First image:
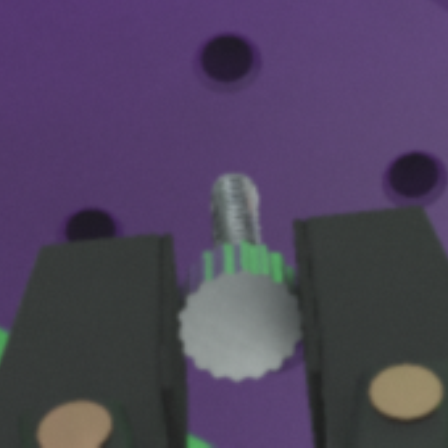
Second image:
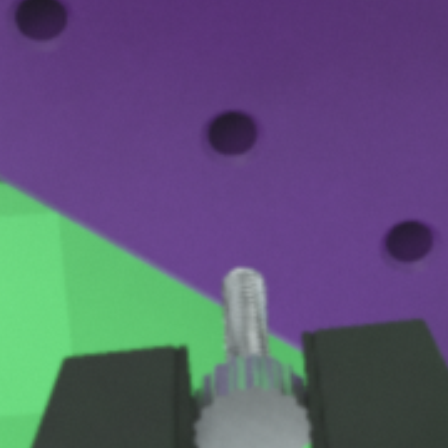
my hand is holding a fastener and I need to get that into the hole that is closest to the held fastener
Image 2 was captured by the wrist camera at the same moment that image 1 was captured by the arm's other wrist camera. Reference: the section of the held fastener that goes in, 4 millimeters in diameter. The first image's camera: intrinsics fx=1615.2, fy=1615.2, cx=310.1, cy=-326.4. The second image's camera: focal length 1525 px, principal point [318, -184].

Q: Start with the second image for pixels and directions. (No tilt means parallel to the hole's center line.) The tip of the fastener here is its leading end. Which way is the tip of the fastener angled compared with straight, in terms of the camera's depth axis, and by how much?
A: Toward the camera, 2°
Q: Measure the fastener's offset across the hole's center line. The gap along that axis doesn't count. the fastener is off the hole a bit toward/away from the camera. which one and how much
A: away, 0.9 mm
